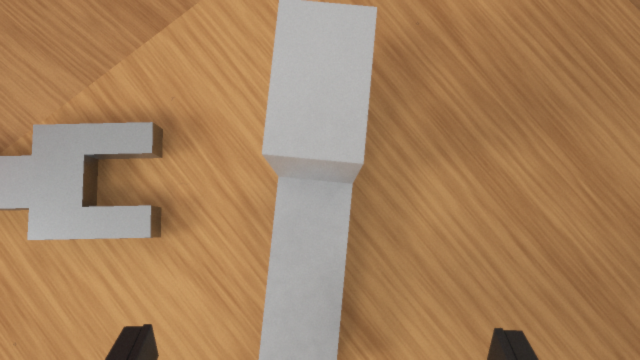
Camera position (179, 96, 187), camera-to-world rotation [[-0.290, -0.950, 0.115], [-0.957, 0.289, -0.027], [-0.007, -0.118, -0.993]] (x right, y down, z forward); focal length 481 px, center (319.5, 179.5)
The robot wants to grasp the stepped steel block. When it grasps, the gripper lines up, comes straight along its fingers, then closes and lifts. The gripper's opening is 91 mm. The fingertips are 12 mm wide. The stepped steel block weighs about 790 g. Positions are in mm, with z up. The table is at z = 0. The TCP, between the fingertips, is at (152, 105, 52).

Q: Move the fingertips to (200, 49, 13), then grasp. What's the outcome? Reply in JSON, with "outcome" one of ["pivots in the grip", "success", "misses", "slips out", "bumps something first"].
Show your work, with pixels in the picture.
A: Open fingertips: (306, 143) and (555, 145)
Their height above the table: 13 mm
Way in: a finger hits the stepped steel block at (301, 168).
Answer: {"outcome": "bumps something first"}

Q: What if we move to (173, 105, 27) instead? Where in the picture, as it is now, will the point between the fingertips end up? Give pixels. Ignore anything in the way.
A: (304, 261)

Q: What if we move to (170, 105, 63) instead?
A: (302, 283)

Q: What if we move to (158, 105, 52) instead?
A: (316, 320)

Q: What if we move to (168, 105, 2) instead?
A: (310, 271)

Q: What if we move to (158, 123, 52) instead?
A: (250, 339)

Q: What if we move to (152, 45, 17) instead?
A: (487, 268)

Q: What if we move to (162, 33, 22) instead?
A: (515, 232)
